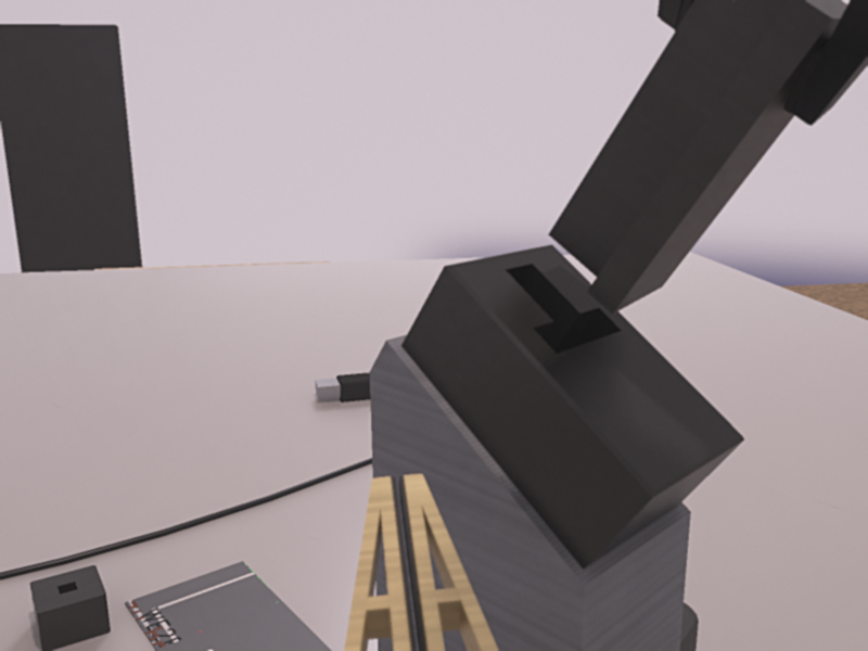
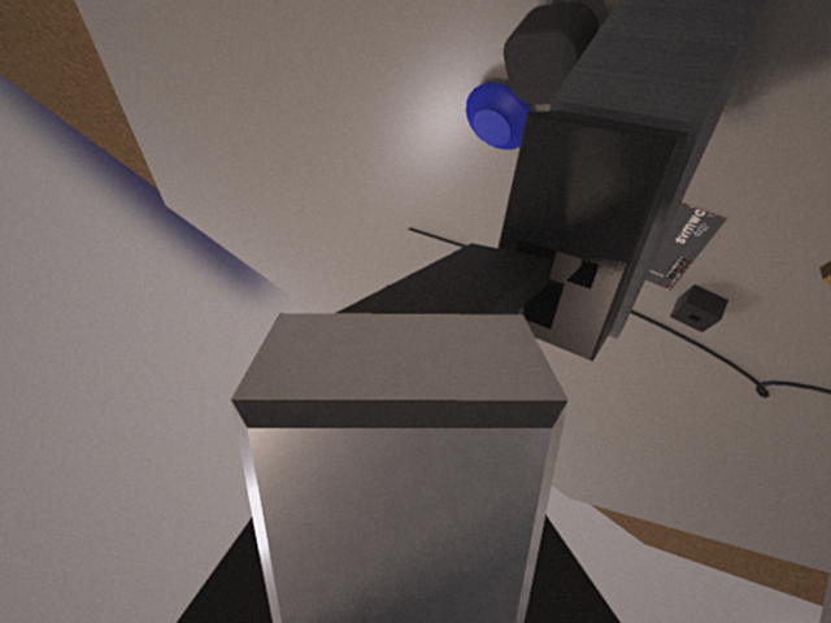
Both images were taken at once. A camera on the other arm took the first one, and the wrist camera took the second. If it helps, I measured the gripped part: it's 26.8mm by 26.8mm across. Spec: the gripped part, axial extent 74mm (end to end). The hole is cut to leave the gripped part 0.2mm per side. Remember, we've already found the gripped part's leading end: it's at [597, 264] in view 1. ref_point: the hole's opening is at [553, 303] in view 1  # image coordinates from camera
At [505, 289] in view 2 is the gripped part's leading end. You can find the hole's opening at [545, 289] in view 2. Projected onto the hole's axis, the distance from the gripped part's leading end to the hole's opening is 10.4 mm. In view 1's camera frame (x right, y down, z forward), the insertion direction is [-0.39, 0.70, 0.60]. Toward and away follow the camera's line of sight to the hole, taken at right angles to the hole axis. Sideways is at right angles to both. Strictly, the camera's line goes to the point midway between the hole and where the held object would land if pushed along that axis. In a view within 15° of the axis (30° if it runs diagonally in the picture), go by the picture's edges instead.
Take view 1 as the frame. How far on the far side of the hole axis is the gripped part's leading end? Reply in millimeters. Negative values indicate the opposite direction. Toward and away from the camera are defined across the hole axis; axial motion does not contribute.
9.5
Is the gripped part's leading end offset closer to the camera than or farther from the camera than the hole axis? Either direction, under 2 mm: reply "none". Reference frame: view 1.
Farther
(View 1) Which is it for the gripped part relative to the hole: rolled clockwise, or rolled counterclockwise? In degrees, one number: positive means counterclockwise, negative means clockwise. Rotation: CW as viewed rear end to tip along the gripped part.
7
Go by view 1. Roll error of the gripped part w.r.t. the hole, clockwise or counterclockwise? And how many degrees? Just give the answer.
Counterclockwise, 7°
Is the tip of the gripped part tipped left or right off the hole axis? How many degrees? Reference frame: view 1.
0°
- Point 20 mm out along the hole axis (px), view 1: [595, 241]
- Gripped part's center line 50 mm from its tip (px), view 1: [719, 88]
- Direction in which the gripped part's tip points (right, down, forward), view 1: [-0.39, 0.70, 0.60]
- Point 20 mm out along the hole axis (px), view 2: [523, 309]
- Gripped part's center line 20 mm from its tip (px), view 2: [477, 311]
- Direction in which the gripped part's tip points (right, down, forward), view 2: [0.55, -0.35, 0.76]
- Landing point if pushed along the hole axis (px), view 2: [517, 280]
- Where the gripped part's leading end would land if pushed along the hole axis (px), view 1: [576, 295]
